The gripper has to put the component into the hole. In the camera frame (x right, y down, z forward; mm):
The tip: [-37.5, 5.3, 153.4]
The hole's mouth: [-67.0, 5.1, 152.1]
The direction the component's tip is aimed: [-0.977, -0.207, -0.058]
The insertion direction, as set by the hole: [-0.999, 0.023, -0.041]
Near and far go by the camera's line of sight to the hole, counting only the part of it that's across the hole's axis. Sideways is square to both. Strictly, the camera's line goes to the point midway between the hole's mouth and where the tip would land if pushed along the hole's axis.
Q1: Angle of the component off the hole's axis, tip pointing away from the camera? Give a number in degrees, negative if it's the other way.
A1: -1

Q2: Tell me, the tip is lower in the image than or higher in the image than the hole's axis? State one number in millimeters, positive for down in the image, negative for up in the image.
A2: 0.9

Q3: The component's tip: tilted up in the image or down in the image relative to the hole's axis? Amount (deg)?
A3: up, 13°
